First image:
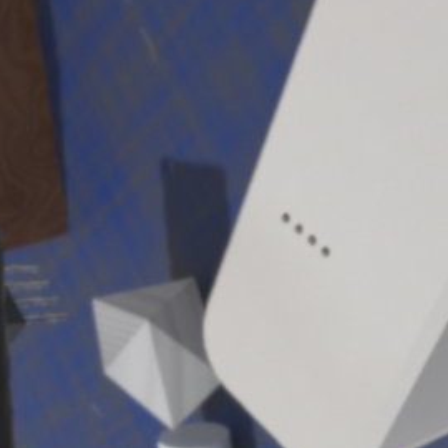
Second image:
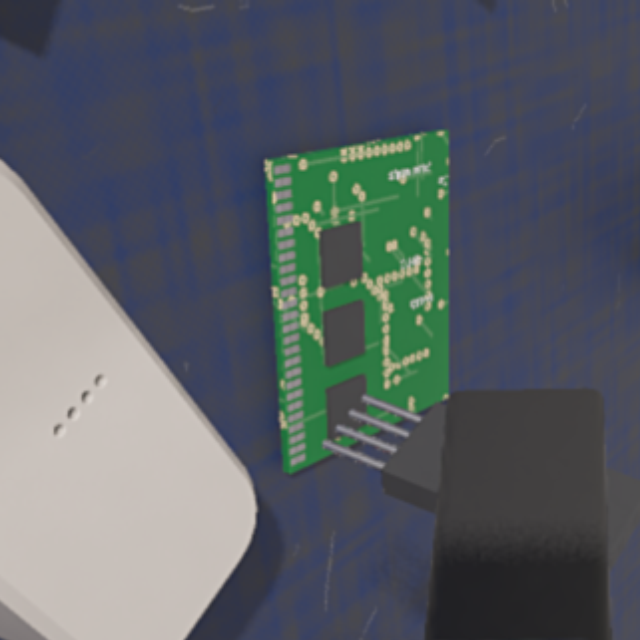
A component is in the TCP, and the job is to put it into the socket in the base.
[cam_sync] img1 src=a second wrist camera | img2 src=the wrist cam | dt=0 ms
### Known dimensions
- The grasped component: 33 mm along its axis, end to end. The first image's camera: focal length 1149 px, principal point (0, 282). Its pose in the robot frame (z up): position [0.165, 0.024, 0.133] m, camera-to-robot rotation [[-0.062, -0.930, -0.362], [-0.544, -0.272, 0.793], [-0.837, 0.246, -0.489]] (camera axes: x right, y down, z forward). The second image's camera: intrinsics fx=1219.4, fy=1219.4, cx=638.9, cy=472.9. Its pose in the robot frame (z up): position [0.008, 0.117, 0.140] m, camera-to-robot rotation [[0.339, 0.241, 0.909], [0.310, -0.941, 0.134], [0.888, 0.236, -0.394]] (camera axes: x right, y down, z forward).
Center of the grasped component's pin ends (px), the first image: (50, 290)
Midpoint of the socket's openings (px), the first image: (305, 234)
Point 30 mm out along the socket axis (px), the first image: (126, 291)
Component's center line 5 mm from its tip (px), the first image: (18, 293)
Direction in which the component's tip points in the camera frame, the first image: [0.79, -0.05, 0.62]
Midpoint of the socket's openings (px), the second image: (80, 405)
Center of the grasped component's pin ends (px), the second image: (344, 420)
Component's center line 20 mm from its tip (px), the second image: (514, 487)
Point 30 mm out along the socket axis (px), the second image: (278, 465)
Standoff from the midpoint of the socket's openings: 36.4 mm
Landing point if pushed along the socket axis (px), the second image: (99, 352)
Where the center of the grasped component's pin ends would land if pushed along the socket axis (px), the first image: (268, 224)
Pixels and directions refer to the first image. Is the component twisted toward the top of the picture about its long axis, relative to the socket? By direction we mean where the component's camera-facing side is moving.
No
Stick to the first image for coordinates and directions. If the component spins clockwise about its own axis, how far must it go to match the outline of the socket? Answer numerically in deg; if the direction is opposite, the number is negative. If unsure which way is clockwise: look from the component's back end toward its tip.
-12.2
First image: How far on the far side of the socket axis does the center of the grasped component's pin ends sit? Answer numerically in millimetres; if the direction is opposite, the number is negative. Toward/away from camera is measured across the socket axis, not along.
+6.0
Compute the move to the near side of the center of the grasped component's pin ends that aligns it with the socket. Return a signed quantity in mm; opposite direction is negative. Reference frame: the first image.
+6.0
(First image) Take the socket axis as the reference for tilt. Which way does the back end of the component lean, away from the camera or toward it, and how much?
Toward the camera, 9.7 degrees.
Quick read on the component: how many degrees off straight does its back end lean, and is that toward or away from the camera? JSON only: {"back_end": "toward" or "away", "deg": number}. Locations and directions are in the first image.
{"back_end": "toward", "deg": 9.7}
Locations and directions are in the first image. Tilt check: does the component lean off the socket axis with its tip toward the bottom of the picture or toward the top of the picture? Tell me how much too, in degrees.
Down, 9.5°
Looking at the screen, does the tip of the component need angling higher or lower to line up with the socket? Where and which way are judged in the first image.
Higher
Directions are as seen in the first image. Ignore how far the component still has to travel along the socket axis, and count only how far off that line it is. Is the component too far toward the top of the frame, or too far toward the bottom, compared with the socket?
Too far toward the top
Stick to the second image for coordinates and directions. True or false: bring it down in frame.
True
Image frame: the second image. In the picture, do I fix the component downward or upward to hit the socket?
Fix it downward in the picture.
